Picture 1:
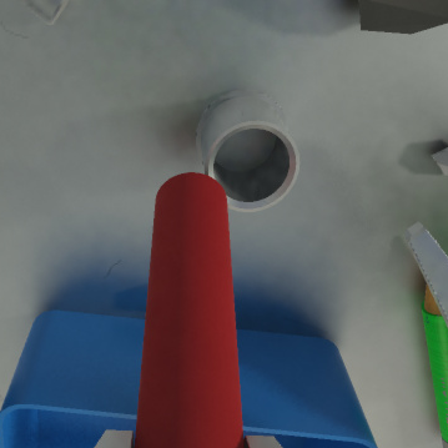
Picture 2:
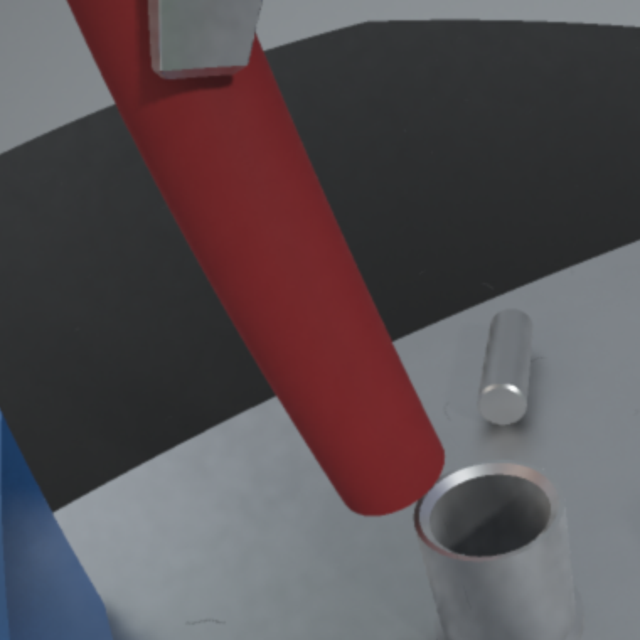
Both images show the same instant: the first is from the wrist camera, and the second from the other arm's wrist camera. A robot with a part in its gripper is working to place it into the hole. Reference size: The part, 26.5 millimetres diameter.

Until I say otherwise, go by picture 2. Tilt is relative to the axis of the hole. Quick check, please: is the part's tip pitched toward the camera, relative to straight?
No
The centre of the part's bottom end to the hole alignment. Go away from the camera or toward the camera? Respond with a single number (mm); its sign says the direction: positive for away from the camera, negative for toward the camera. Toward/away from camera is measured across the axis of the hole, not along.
-15
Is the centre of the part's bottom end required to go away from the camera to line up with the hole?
No
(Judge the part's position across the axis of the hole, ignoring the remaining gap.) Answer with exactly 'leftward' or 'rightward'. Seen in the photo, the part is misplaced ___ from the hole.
leftward
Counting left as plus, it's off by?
20 mm
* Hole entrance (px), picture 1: (251, 168)
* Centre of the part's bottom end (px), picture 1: (191, 203)
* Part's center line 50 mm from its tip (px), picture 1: (190, 299)
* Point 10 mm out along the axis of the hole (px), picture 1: (255, 178)
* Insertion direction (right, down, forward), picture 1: [0.05, -0.56, 0.83]
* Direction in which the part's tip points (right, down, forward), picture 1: [0.07, -0.72, 0.69]
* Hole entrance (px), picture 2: (488, 507)
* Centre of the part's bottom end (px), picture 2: (391, 471)
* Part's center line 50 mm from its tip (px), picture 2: (297, 299)
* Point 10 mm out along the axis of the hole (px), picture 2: (482, 471)
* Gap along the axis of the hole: 4 mm
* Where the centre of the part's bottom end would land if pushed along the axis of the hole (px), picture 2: (395, 486)
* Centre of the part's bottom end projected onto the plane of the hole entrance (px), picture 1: (190, 198)
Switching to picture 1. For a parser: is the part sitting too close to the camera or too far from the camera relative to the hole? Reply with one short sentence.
It is too far from the camera.
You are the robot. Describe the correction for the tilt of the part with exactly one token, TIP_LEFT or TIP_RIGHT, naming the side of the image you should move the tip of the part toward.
TIP_LEFT
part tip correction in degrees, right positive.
-4
